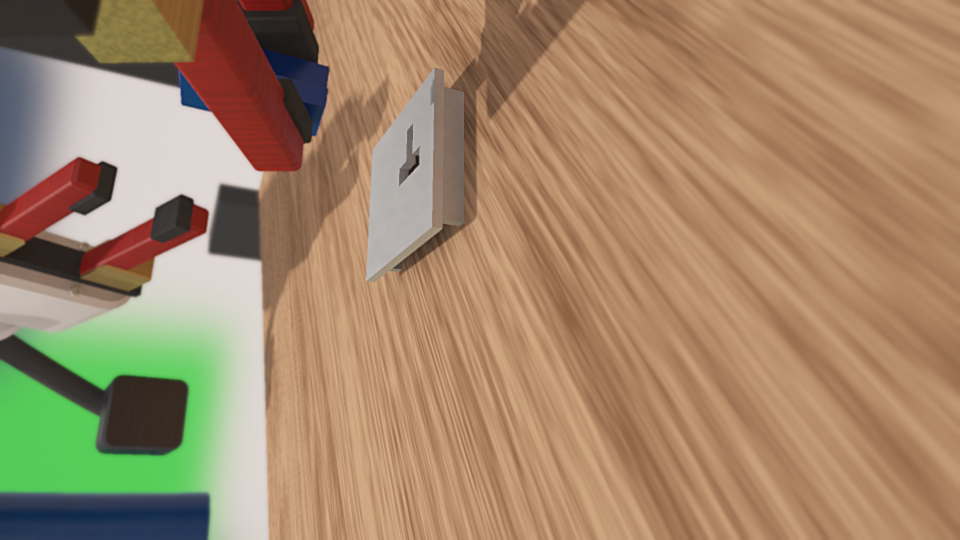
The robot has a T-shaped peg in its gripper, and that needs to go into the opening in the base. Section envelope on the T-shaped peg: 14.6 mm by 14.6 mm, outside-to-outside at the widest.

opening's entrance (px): (409, 151)
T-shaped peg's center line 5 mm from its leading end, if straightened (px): (304, 91)
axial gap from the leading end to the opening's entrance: 25.6 mm
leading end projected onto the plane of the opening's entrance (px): (422, 121)

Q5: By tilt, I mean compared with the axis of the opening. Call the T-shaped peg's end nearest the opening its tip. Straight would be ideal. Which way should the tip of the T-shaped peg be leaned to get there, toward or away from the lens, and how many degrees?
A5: Away from the lens, 6°
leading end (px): (324, 96)
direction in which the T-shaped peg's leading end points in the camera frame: [0.93, 0.17, 0.33]

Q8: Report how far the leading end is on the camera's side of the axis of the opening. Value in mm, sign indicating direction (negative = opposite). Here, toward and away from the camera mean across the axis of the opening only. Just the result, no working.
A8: 5.1

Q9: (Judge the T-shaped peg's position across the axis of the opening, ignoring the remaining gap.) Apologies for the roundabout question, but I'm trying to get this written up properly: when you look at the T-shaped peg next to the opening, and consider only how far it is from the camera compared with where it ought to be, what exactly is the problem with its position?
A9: It's too close to the camera
